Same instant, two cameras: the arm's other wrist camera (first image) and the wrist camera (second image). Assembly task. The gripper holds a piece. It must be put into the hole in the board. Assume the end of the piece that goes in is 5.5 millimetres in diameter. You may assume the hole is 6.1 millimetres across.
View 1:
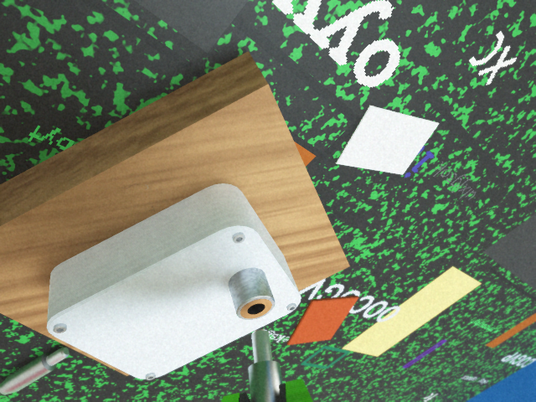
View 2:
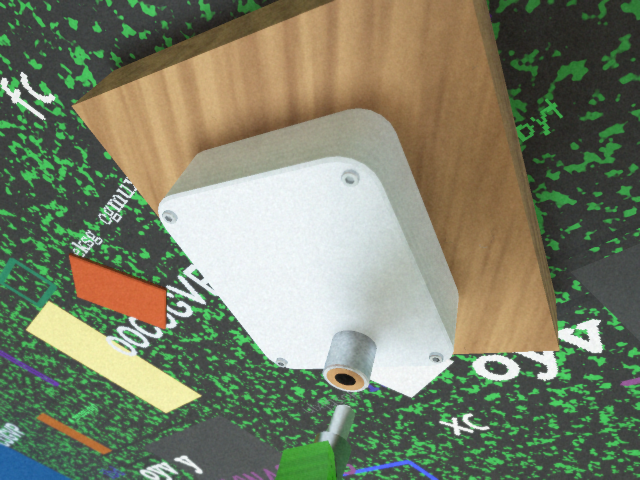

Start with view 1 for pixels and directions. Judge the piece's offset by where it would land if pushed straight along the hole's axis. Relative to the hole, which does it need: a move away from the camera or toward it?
away
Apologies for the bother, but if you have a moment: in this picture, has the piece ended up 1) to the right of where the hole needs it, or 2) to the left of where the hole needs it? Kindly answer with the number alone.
2
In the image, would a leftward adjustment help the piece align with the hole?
No
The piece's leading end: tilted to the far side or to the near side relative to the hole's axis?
near side
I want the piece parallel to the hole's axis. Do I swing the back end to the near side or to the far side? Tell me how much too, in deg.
near side, 3.0 deg
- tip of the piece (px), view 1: (259, 331)
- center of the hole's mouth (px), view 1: (256, 308)
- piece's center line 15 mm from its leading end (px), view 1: (265, 380)
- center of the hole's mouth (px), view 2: (345, 379)
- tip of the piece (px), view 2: (346, 409)
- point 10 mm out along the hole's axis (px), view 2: (336, 411)
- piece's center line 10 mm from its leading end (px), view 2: (334, 441)
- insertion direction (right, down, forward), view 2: [0.26, -0.68, 0.69]
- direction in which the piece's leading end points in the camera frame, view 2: [0.34, -0.53, 0.78]
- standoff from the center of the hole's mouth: 9.6 mm
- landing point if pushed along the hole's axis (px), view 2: (354, 378)
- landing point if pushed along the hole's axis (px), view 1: (251, 305)
